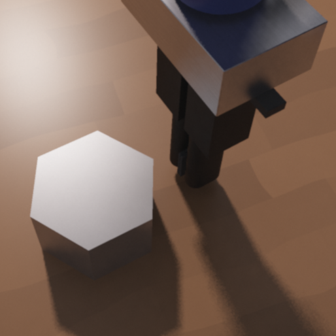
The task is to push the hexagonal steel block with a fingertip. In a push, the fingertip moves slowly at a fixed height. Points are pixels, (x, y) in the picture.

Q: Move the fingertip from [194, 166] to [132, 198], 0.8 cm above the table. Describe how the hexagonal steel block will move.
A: It slides along with almost no turn.
